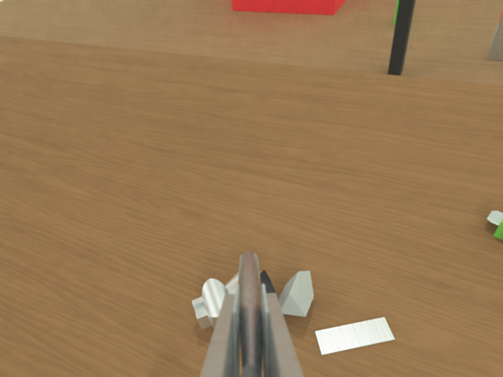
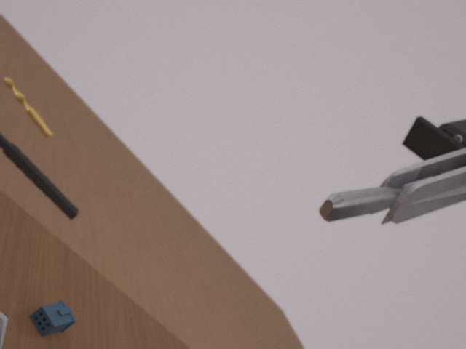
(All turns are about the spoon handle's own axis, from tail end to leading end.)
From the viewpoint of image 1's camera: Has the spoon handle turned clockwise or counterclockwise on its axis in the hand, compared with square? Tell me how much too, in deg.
counterclockwise, 5 degrees

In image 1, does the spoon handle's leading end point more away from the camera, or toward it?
away

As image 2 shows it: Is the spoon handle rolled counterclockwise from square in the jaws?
no

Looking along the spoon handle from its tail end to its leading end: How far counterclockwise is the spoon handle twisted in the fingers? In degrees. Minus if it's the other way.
5
